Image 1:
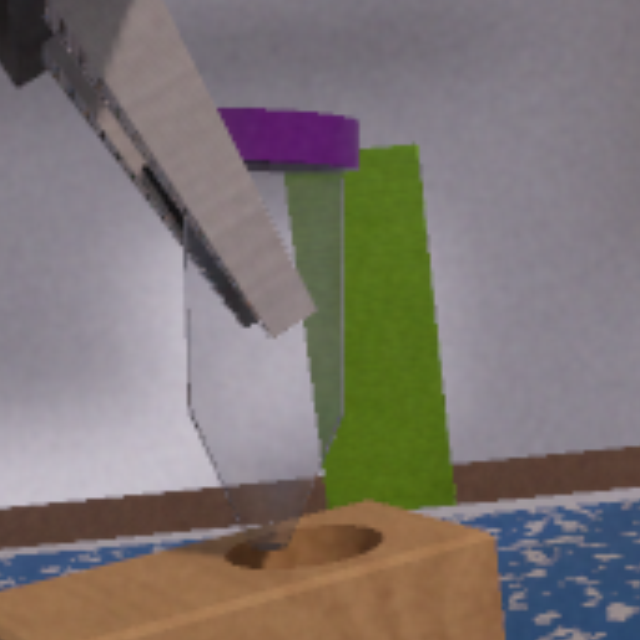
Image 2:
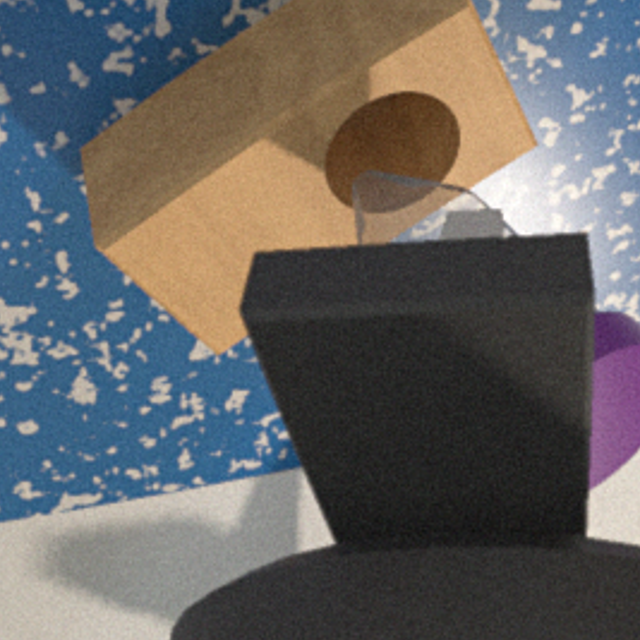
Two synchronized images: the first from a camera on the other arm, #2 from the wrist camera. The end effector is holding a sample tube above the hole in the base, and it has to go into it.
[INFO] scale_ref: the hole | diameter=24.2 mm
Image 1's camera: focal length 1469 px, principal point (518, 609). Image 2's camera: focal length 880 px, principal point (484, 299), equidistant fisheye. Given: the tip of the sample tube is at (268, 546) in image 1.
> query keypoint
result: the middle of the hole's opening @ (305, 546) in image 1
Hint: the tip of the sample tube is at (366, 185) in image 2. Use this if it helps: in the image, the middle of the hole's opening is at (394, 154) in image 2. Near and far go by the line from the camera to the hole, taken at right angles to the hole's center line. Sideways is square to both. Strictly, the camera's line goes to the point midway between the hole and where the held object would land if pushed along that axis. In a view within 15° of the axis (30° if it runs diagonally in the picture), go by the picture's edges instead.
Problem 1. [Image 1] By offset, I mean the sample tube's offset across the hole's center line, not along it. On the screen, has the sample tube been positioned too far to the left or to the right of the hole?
It has been positioned too far to the left.
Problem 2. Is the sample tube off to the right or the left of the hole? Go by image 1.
It's off to the left.
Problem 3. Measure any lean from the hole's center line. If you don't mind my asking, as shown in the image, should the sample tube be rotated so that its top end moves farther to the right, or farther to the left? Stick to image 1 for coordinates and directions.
Its top end should move 7.2° farther to the left.
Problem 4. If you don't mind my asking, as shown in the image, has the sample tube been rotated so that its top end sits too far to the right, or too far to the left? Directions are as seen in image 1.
Its top end sits 7.2° too far to the right.
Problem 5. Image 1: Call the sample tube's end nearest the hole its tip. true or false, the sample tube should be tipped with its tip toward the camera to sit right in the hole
false
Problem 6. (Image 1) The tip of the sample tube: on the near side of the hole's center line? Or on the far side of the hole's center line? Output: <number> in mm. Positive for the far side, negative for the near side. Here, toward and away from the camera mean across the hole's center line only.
-3.7
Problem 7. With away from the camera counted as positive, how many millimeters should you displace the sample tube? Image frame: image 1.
3.7 mm
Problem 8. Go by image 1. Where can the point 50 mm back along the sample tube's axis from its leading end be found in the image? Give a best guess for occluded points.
(263, 200)
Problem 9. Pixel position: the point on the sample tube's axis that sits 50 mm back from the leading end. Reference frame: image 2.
(541, 374)
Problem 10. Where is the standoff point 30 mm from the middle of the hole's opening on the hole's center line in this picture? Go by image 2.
(468, 268)
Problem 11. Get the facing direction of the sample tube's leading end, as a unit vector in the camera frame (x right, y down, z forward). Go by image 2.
[-0.54, -0.57, 0.62]
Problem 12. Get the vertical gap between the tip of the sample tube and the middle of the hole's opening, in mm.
1.6 mm
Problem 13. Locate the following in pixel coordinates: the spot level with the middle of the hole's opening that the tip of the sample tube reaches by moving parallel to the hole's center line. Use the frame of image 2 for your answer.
(363, 179)
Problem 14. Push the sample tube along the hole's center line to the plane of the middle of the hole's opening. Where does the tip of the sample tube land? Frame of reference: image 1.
(270, 557)
